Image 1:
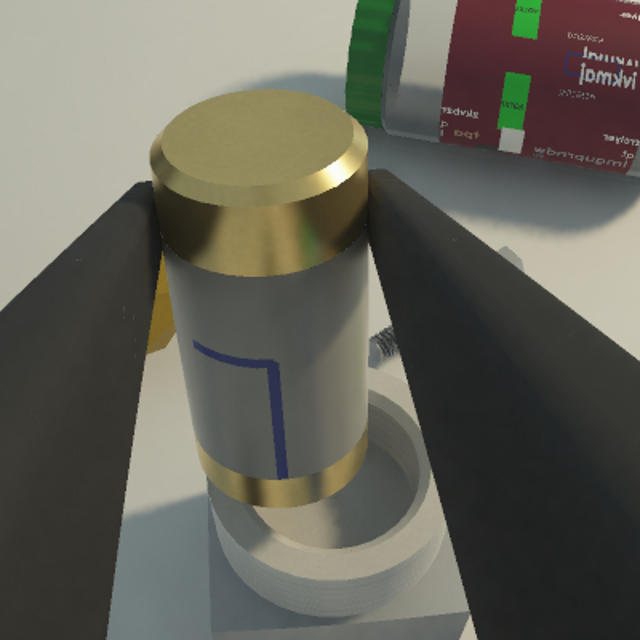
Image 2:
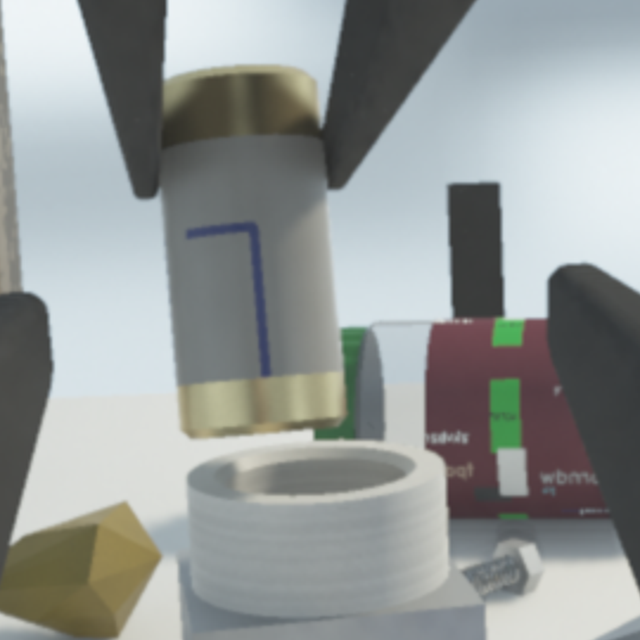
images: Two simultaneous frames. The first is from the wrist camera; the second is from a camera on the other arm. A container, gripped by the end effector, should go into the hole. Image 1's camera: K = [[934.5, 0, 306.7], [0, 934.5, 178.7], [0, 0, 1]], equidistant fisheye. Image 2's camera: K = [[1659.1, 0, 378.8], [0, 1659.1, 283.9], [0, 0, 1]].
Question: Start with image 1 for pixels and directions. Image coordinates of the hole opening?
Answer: (332, 464)

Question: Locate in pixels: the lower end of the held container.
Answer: (282, 448)

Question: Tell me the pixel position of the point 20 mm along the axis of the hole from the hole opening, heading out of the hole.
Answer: (333, 411)

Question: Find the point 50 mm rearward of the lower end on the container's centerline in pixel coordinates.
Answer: (265, 235)

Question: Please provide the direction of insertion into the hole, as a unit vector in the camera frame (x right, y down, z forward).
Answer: [0.01, 0.72, 0.69]

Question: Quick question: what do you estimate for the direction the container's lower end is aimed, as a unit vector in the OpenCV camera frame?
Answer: [0.04, 0.84, 0.54]

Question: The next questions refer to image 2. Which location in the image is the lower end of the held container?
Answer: (264, 432)

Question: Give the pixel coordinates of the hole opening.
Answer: (315, 469)

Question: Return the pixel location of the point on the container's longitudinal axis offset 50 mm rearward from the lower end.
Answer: (242, 173)

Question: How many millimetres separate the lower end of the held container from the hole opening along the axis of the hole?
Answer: 8.0 mm

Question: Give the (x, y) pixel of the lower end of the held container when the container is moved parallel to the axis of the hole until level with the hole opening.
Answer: (266, 473)

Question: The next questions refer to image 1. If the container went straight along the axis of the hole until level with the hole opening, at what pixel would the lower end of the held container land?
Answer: (284, 468)

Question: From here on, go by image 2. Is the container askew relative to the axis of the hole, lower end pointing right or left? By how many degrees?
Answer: right, 2 degrees

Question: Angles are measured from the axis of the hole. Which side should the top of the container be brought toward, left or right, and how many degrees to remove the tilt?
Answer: Right, 2°

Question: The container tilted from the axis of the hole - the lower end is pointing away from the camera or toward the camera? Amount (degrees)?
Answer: toward, 11 degrees

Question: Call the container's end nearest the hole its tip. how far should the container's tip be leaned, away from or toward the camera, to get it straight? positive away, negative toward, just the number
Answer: +11°

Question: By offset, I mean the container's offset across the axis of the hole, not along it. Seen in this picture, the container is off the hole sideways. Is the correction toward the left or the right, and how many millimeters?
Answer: Toward the right, 9.4 mm

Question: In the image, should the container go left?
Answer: No

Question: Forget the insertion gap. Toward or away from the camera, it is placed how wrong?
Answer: Too much toward the camera

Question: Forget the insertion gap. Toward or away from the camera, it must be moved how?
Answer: Away from the camera

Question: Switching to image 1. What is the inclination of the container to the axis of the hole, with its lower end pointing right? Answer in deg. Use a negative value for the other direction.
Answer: +1

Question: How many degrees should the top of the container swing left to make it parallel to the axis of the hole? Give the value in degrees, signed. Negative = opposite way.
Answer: -1
